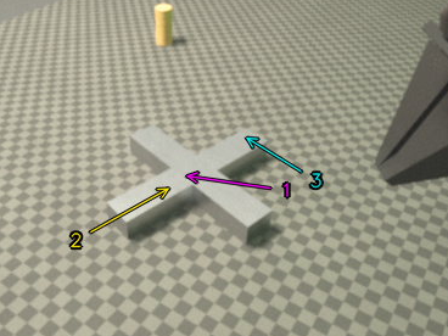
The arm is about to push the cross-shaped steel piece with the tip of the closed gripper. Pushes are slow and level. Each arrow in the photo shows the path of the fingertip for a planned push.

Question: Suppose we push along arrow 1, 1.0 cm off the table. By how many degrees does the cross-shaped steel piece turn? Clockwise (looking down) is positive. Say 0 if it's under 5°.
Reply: 0
